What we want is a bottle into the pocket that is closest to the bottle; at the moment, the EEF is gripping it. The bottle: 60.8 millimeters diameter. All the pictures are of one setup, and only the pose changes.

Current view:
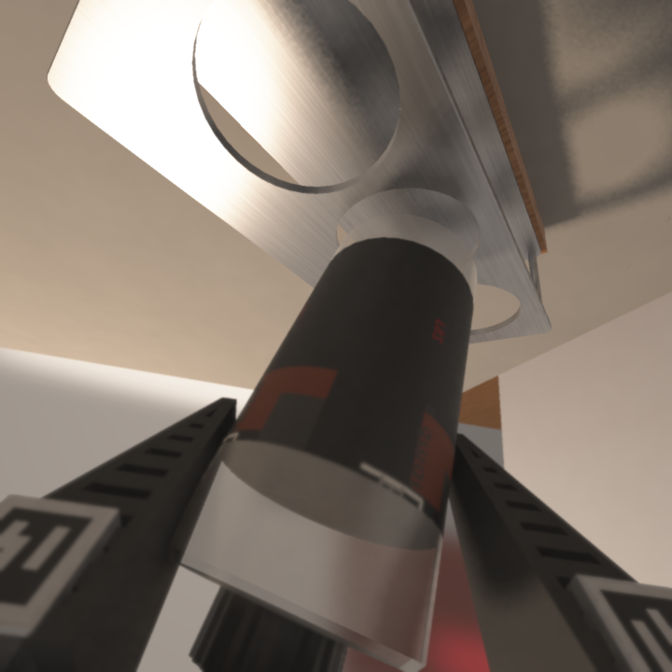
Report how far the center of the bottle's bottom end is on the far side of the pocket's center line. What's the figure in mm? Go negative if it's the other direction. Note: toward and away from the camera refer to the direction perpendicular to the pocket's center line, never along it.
-0.1

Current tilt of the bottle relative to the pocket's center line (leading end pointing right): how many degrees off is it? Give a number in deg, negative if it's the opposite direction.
10.0
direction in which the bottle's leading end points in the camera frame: [0.34, -0.72, 0.61]

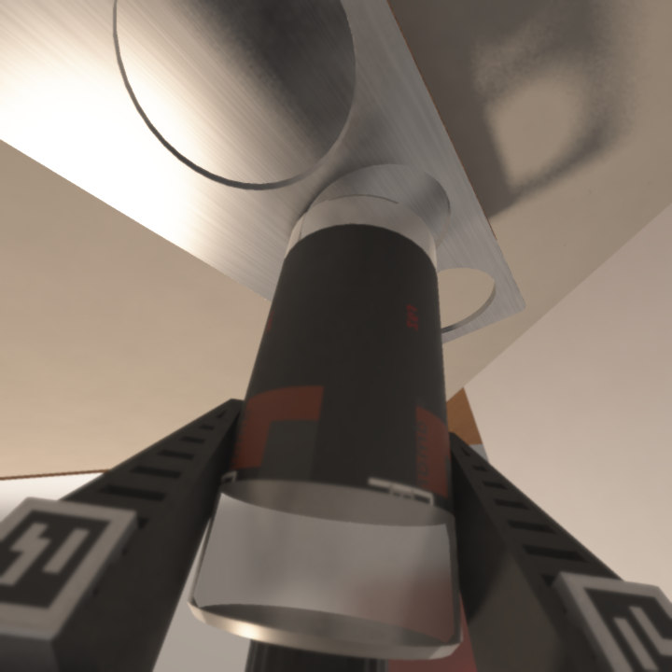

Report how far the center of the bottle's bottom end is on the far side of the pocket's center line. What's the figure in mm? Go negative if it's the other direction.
1.2

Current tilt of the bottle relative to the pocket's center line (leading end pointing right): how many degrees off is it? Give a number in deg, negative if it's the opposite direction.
12.3
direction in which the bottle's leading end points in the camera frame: [0.11, -0.82, 0.56]
